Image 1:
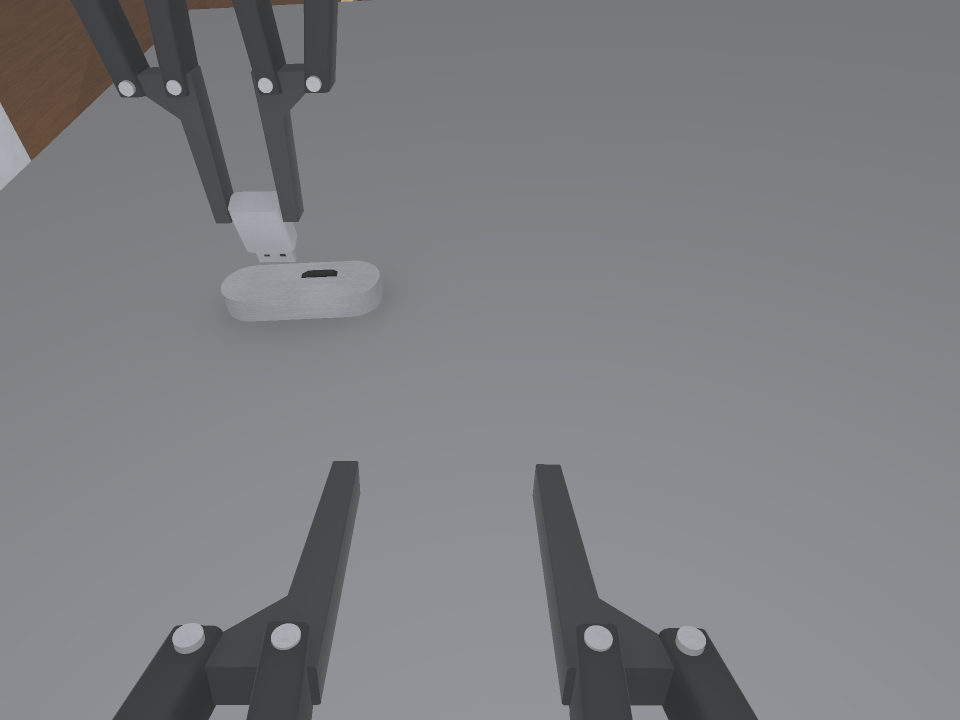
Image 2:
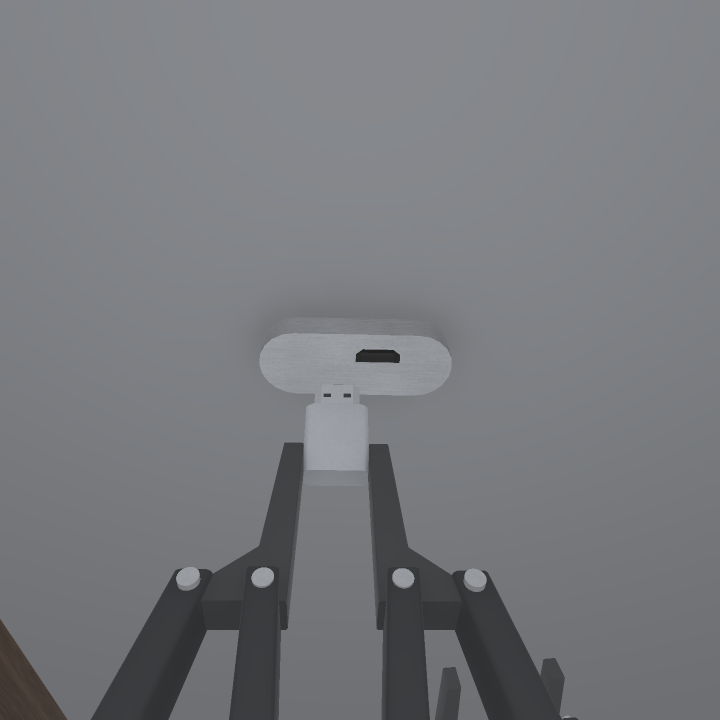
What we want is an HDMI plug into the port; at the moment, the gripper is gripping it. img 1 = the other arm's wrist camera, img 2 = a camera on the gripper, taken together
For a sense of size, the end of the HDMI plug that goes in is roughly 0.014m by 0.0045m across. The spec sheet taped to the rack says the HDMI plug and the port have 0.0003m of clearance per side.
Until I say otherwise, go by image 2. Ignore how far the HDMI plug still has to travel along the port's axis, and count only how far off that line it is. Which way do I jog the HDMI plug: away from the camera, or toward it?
toward
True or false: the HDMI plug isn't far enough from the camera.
False
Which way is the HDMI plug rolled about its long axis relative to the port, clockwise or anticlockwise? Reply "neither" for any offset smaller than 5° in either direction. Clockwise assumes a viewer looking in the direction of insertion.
neither
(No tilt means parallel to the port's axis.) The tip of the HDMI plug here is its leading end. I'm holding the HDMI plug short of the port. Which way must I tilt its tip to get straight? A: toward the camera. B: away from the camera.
B
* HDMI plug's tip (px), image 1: [278, 257]
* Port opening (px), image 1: [319, 273]
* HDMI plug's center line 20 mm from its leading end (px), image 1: [263, 223]
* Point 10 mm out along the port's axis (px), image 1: [314, 253]
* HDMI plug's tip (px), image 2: [337, 388]
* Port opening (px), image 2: [377, 355]
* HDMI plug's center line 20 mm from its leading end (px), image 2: [336, 443]
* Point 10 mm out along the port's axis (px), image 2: [378, 373]
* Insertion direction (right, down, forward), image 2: [0.00, -0.58, 0.81]
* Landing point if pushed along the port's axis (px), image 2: [338, 367]
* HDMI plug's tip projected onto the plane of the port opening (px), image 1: [286, 281]
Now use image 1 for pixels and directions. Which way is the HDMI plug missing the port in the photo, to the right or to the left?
It's missing it to the left.
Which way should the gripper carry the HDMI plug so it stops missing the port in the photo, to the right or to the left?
It should carry it to the right.
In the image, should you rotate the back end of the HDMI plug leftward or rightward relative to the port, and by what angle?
Rightward, 4°
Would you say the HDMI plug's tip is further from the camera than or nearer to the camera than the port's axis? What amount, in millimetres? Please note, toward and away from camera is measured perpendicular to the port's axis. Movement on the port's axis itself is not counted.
0.4 mm nearer
